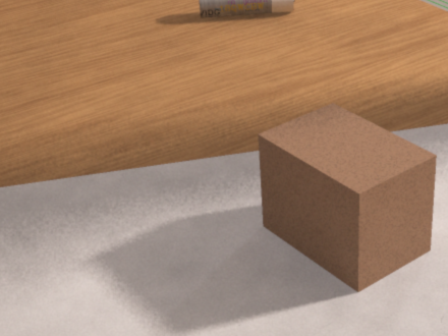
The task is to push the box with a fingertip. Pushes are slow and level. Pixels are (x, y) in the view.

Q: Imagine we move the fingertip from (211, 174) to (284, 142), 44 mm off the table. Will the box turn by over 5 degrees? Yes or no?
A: Yes
